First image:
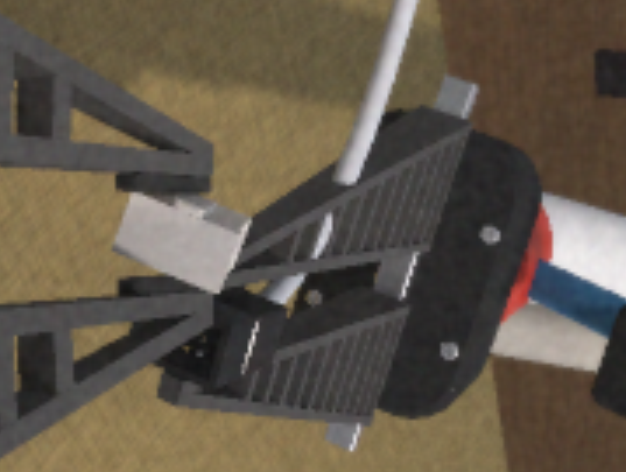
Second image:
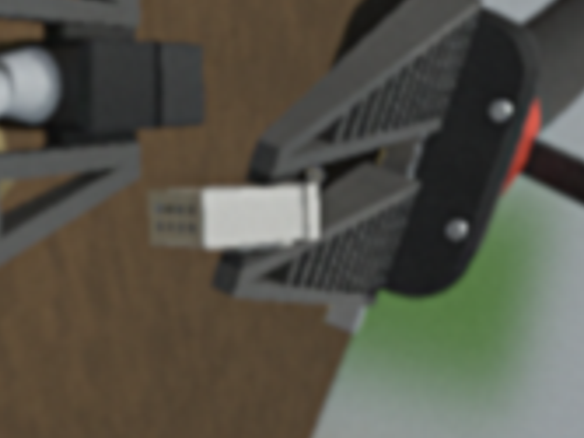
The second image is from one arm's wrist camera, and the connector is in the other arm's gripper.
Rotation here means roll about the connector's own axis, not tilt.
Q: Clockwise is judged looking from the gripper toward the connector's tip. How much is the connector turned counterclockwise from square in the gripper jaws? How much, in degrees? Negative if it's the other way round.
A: -22
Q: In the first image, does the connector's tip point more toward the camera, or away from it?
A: away
